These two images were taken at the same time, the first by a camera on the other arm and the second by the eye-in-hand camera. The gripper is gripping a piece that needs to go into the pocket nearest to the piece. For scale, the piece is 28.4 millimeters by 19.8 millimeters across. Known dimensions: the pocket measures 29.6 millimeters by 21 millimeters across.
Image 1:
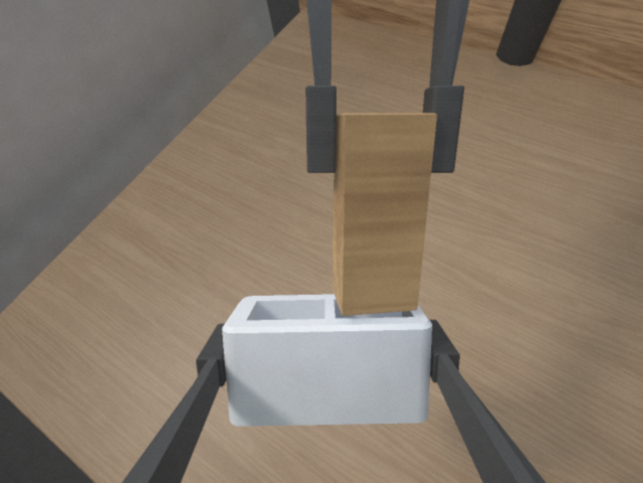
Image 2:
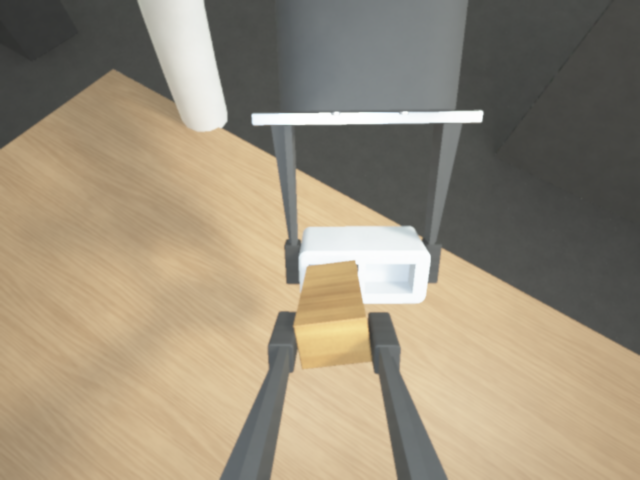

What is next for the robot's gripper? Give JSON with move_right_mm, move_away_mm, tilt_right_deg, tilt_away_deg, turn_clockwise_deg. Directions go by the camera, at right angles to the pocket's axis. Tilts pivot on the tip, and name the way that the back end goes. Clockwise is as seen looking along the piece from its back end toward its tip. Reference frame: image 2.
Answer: {"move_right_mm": 0.1, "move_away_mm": 3.2, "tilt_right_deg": 1, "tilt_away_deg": 9, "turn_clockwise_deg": 8}

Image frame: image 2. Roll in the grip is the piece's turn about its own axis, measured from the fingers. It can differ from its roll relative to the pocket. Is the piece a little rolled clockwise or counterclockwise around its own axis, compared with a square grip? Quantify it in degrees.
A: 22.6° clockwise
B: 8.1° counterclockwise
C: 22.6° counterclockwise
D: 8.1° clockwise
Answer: B
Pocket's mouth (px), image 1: (371, 307)
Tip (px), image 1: (372, 300)
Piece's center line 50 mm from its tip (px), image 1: (379, 171)
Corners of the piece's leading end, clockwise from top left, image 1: (334, 292), (398, 287), (415, 310), (343, 316)
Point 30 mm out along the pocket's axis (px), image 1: (371, 234)
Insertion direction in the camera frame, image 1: [0.02, 0.98, 0.18]
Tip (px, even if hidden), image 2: (333, 278)
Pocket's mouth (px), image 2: (333, 279)
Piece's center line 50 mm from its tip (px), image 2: (333, 320)
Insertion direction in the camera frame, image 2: [0.01, -0.42, 0.91]
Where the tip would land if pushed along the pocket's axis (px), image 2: (333, 274)
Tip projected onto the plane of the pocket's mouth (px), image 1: (372, 310)

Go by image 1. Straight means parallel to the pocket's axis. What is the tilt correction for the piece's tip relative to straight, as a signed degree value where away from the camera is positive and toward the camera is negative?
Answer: -8.6°

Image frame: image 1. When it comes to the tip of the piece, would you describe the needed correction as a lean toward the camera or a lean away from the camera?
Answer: Toward

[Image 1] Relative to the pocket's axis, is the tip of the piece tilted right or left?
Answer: Left

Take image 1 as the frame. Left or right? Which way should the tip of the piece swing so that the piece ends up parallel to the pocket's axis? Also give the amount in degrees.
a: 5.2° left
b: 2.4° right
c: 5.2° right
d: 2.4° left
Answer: b
